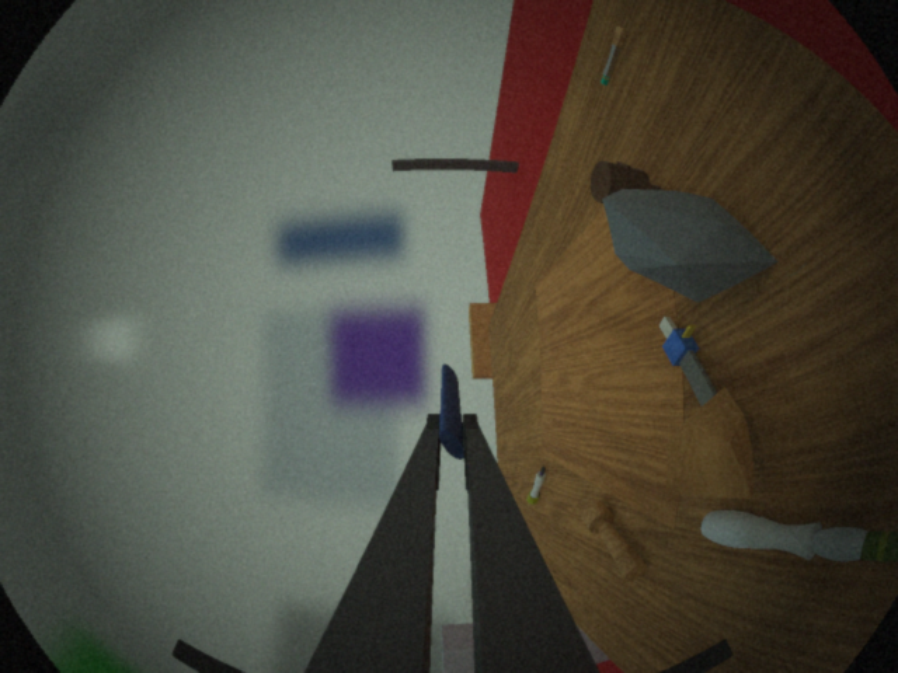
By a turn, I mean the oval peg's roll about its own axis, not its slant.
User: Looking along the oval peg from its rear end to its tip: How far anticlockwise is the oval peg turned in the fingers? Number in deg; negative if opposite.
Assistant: +30
